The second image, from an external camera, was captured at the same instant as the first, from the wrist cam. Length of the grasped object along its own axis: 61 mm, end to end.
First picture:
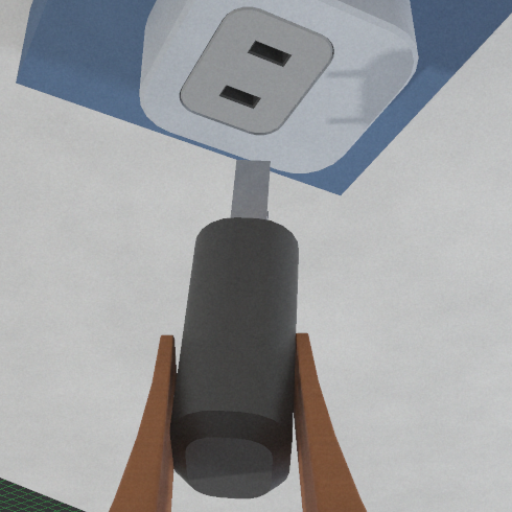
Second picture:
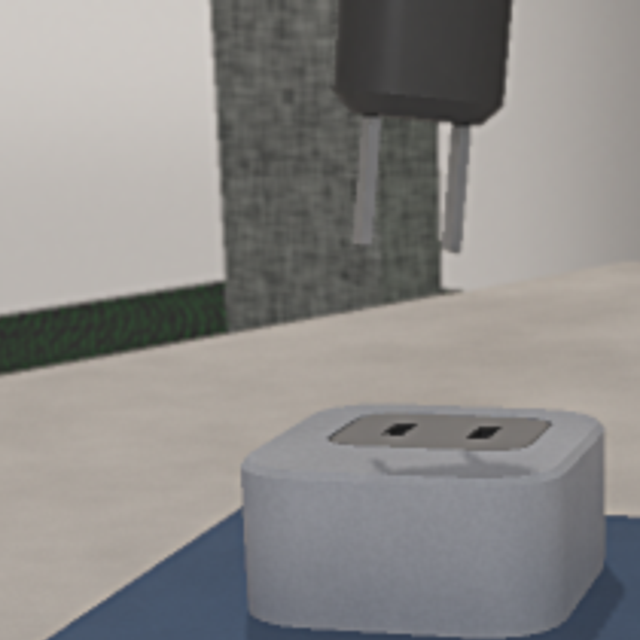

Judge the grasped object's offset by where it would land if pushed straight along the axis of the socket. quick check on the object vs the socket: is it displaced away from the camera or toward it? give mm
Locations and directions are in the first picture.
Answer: away from the camera, 4 mm
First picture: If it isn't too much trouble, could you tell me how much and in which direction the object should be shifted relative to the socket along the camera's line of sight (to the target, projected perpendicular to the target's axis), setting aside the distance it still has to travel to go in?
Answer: 4 mm toward the camera
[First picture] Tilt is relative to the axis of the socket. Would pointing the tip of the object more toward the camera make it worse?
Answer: No
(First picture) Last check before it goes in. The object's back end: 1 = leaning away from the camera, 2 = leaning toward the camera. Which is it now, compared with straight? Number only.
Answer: 2
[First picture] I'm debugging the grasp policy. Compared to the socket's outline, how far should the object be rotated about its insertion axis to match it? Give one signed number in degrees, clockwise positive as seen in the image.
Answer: 27.4°
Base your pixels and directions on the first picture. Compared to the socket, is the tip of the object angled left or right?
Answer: Right.
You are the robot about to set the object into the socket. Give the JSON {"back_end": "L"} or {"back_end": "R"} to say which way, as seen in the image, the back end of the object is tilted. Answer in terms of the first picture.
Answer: {"back_end": "L"}
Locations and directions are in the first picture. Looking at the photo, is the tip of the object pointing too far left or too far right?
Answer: It's pointing too far right.
